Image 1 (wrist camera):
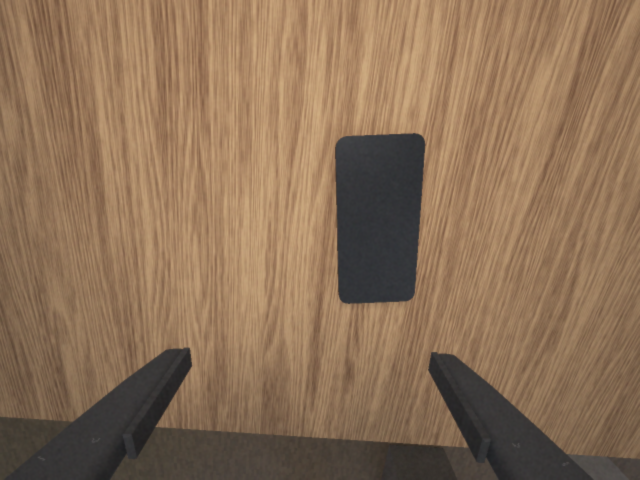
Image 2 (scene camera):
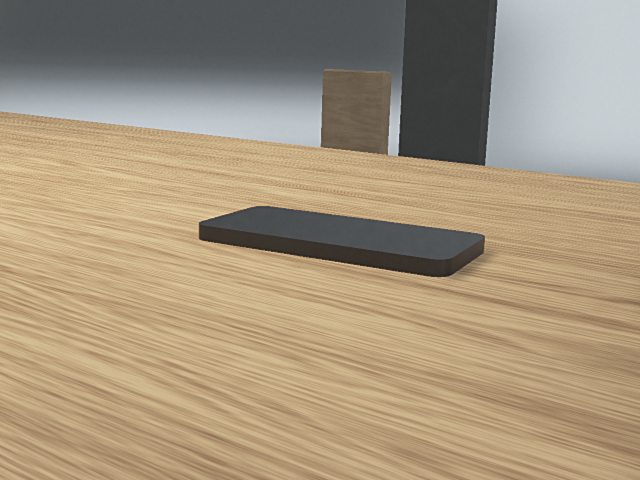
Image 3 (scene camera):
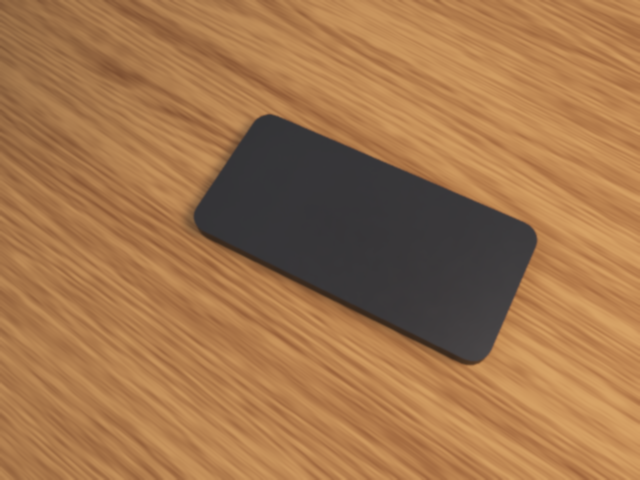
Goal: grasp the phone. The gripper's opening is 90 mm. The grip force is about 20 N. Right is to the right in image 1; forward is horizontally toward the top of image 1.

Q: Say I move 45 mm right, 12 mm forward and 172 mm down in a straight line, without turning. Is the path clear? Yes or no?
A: No
